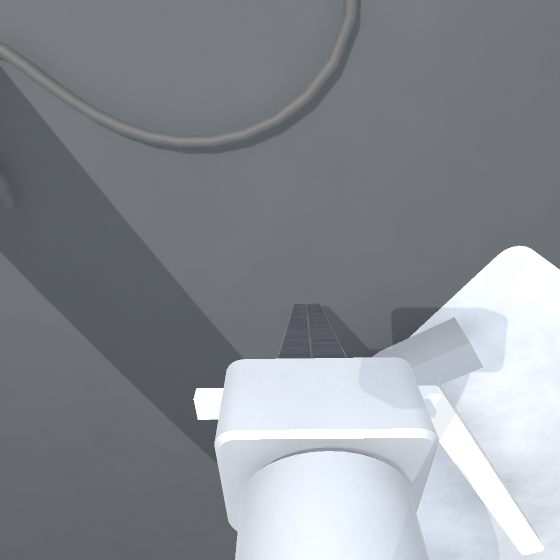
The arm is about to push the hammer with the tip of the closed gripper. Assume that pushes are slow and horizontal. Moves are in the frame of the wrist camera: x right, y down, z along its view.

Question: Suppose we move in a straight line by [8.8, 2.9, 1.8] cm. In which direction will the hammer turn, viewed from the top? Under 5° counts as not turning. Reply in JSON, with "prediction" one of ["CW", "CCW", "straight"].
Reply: {"prediction": "CW"}

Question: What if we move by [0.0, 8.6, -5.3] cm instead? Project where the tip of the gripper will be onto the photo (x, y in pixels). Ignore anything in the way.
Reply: [317, 558]

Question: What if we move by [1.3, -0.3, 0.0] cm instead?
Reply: [332, 300]

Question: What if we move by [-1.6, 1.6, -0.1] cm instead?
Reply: [274, 340]

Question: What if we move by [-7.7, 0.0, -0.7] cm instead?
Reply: [146, 308]

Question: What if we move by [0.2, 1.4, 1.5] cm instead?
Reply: [309, 332]

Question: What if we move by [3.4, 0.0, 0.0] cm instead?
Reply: [376, 307]
